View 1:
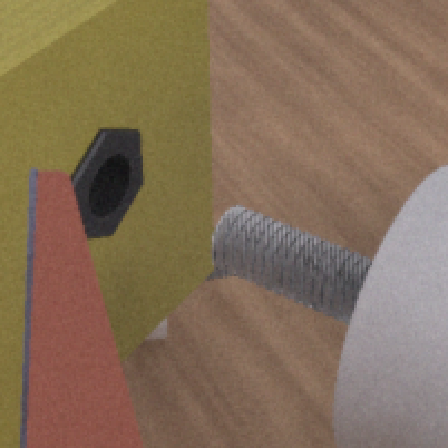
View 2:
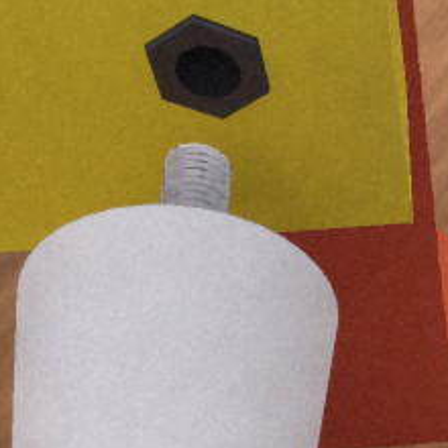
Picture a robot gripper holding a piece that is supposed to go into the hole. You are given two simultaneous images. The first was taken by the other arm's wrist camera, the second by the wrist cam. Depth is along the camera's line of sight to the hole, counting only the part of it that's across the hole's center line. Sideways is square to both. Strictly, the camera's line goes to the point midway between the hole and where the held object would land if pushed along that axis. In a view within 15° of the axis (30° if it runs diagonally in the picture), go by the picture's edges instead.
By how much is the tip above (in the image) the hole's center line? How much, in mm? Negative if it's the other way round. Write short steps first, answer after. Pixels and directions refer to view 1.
Tip at [226, 235], hole at [110, 185]
Gap along the axis ≈ 17.8 mm
Pushed straight in, it lands at [109, 186]
Its miss has a component of 0.2 px down in the image
Scale that way ≈ 7.99 px/mm
Offset = 0.2 / 7.99 = 0.0 mm
Answer: 0.0
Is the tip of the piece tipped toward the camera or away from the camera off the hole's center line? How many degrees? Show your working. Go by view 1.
If it were straight, the piece would be seen about 64° from end-on
It's seen about 64° from end-on
Its tail end leans 64 - 64 = 0°
Answer: 0°
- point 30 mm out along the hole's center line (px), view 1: [317, 273]
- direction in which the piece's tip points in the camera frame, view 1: [-0.81, -0.25, 0.53]
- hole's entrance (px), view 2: [208, 72]
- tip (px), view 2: [198, 166]
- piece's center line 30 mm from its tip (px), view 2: [178, 360]
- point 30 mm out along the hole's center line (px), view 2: [191, 239]
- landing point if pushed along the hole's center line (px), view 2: [208, 72]
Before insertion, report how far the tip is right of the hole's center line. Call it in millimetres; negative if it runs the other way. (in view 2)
0.0
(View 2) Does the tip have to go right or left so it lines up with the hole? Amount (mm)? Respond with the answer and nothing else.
0.0 mm
